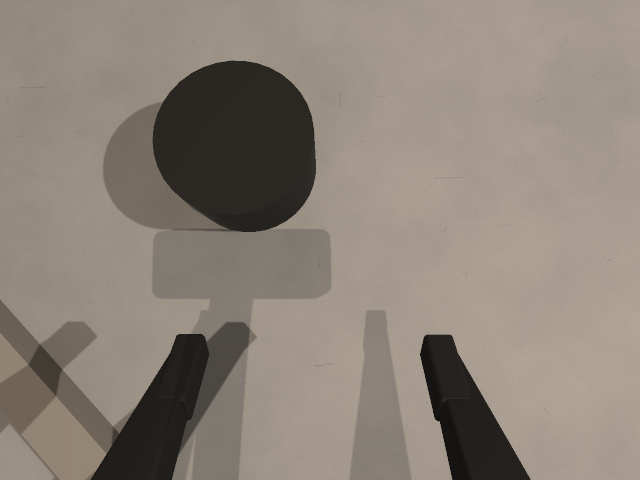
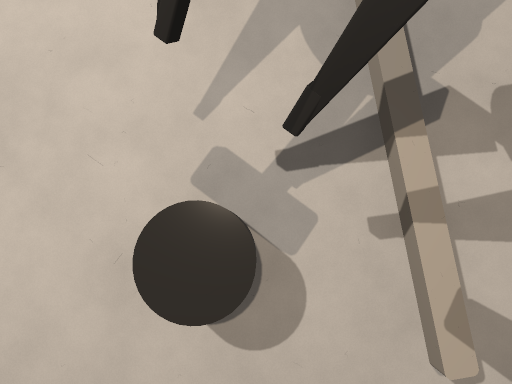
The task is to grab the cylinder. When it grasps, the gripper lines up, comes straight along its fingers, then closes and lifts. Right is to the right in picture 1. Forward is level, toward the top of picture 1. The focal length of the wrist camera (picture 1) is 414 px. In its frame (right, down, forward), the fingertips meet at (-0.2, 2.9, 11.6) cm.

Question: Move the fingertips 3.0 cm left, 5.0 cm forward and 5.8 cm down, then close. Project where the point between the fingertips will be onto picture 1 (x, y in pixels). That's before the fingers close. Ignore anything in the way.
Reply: (248, 214)

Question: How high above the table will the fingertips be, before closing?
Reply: 1.1 cm

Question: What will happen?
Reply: It slips out as the fingers close.

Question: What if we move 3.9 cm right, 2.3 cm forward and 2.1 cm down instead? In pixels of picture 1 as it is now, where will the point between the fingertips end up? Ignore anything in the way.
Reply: (430, 268)

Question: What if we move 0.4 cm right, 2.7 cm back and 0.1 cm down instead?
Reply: (329, 446)

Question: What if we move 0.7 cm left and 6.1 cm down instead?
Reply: (301, 330)

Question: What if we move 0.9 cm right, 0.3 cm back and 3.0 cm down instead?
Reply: (340, 345)

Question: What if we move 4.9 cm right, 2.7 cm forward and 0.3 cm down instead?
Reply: (481, 251)

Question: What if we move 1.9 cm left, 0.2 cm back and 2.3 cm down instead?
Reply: (258, 343)
